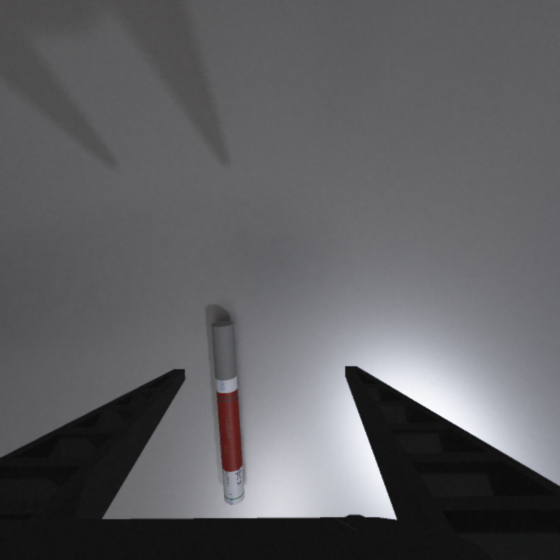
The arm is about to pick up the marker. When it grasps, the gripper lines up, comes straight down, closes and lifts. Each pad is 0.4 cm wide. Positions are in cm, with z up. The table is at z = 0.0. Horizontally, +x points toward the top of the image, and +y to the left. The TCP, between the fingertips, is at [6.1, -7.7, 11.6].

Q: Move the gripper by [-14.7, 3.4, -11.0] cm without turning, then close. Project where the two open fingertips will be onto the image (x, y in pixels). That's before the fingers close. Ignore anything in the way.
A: [191, 492] and [272, 491]

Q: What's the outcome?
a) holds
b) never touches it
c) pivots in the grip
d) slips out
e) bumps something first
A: a
